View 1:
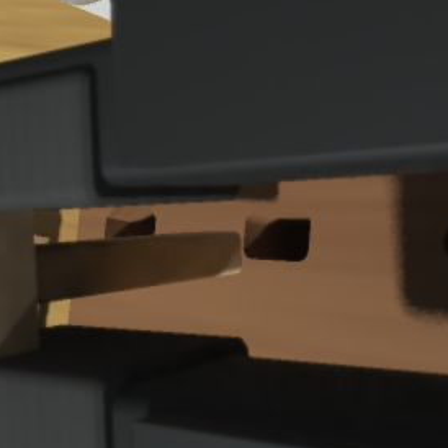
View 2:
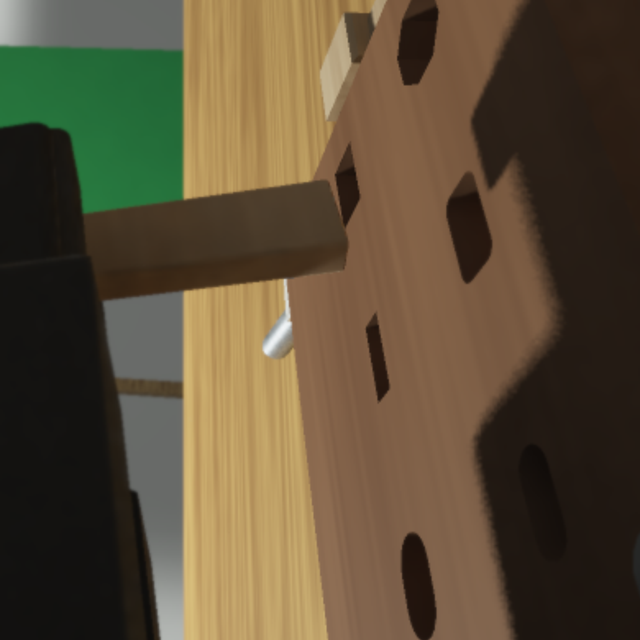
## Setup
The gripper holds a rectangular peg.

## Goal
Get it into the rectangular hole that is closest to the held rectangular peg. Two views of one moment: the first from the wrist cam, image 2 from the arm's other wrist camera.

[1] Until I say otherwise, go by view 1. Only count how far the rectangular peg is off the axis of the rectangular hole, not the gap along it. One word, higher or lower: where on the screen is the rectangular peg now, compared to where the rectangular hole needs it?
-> lower
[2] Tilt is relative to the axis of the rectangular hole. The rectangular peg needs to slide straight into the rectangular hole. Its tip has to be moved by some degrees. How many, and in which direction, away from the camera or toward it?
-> 8 degrees, toward the camera.
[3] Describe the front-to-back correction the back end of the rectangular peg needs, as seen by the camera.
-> Leaning away from the camera
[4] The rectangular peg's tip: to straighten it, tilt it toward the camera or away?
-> Toward, by 8°.
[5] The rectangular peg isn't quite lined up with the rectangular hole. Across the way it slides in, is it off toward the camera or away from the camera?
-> away
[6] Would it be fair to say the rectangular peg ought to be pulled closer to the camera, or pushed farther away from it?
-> pulled
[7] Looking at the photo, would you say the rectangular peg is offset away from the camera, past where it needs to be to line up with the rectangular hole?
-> Yes
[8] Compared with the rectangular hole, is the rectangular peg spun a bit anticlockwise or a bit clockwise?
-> anticlockwise
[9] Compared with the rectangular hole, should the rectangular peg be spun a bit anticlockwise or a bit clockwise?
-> clockwise
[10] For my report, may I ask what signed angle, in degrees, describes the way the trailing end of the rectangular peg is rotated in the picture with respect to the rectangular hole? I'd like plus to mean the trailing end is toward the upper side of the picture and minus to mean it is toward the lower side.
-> -8°
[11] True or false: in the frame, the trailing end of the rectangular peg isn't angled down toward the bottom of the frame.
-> False
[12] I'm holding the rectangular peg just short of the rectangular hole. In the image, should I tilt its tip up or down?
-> Down
